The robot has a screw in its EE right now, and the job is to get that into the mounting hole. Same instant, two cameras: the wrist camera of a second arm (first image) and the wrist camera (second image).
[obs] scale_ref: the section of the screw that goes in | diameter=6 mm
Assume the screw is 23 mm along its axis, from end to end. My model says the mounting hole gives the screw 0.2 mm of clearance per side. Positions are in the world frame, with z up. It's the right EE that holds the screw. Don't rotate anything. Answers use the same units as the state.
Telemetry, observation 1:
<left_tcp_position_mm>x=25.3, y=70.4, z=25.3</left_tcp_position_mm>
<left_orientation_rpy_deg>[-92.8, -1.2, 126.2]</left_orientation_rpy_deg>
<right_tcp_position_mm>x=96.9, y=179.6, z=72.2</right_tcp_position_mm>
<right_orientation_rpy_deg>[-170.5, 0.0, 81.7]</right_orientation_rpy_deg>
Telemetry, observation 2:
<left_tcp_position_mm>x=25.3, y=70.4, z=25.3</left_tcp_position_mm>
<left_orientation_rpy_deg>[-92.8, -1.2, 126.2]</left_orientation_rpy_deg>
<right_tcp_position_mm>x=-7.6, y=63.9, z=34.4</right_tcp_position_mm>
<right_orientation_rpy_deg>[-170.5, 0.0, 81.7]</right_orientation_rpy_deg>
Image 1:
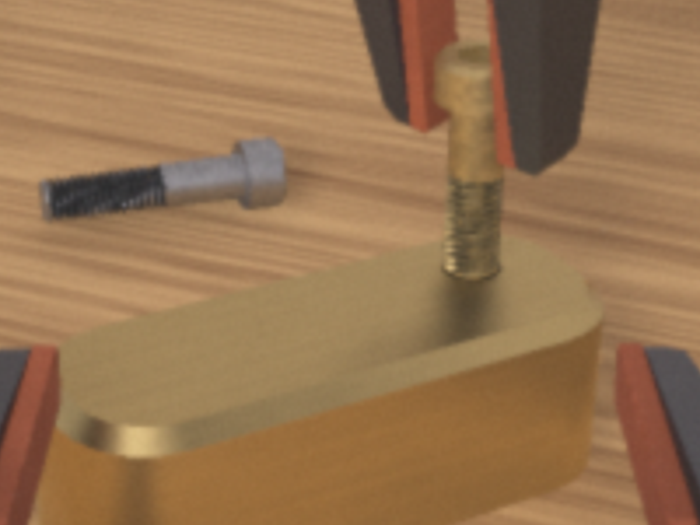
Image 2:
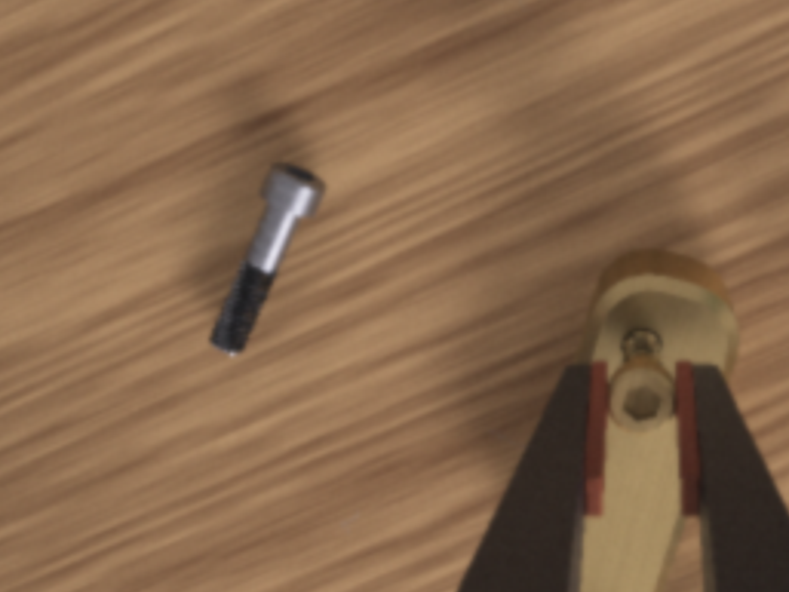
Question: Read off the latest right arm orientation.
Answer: [-170.5, 0.0, 81.7]
